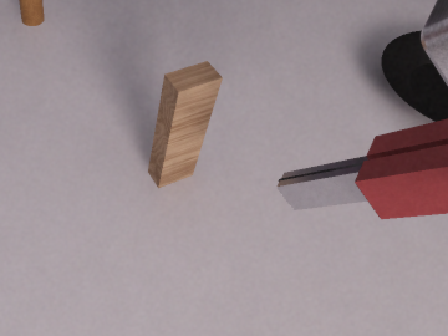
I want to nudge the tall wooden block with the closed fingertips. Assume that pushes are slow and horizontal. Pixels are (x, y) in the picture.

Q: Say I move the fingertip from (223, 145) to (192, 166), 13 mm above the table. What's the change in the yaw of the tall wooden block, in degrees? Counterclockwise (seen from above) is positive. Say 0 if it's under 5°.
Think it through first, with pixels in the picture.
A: In the picture, it goes mostly left.
The center of mass is at (180, 130). Projected to the push's height, it's at (172, 164).
The push's line passes below the center of mass.
Pushing left, below the center of mass, turns it clockwise.
Answer: -16
